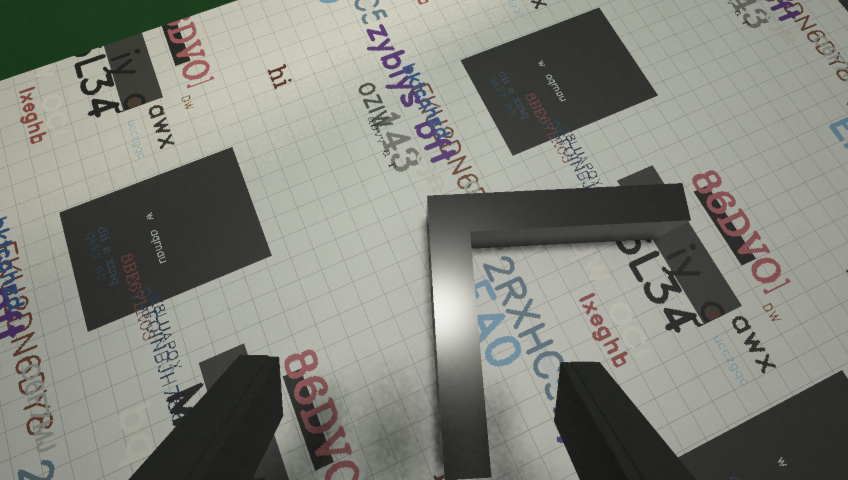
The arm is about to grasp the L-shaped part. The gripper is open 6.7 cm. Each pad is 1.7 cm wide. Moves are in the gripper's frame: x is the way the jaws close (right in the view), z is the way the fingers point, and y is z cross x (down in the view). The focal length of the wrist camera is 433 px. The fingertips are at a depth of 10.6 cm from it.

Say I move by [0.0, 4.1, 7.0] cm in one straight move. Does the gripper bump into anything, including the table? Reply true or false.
false

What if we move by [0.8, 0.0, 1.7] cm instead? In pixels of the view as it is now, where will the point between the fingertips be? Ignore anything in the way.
[448, 354]

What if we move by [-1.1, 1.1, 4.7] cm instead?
[390, 337]

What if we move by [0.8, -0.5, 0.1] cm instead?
[454, 369]

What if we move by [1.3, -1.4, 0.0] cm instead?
[474, 338]
